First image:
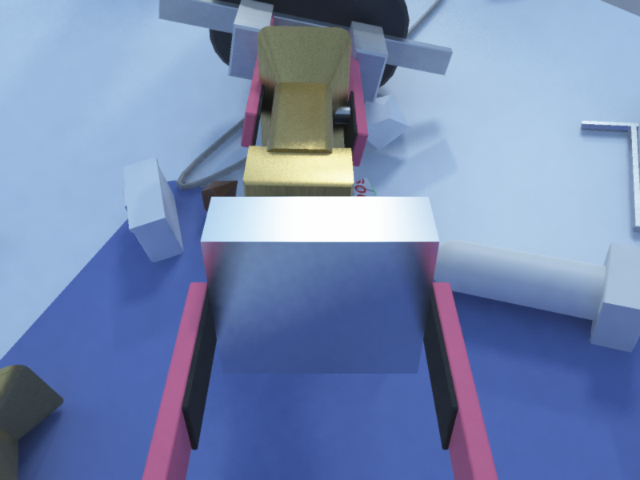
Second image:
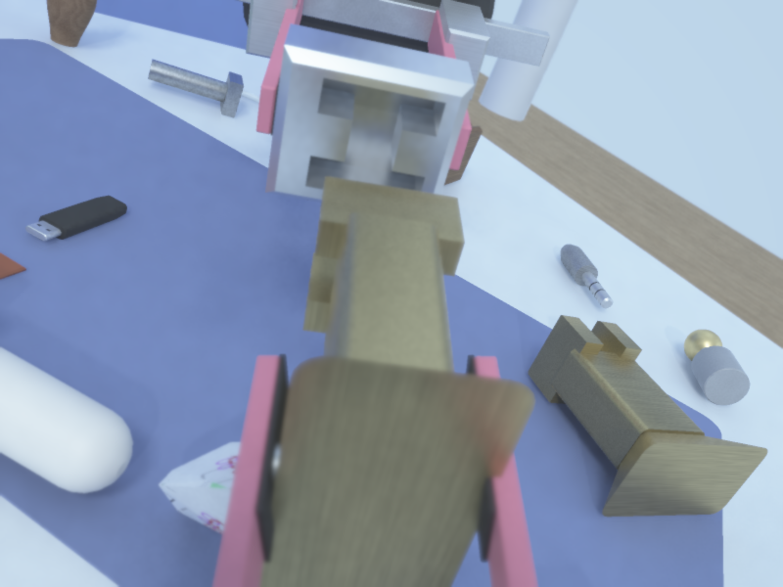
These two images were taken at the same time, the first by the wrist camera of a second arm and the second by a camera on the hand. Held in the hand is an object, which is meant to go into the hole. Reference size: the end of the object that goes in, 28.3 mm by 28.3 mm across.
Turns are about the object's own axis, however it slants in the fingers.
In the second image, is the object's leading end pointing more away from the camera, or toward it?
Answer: away
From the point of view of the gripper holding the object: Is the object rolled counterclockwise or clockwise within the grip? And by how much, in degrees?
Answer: 10° clockwise
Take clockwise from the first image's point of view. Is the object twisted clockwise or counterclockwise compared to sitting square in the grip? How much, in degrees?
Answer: 10° counterclockwise
